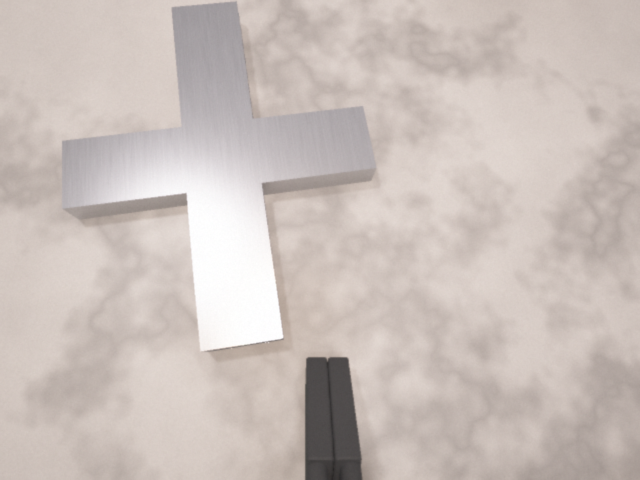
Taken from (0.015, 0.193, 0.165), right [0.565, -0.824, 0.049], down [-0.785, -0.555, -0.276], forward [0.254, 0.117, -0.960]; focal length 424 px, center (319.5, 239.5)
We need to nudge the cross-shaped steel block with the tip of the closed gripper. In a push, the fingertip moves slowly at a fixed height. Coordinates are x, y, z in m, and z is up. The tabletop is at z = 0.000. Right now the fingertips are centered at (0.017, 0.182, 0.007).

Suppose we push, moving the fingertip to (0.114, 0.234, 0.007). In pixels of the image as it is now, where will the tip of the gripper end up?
(353, 108)

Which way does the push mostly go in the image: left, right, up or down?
up

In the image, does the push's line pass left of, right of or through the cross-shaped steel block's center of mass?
Right of it

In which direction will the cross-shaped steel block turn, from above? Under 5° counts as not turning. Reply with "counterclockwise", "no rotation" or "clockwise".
counterclockwise
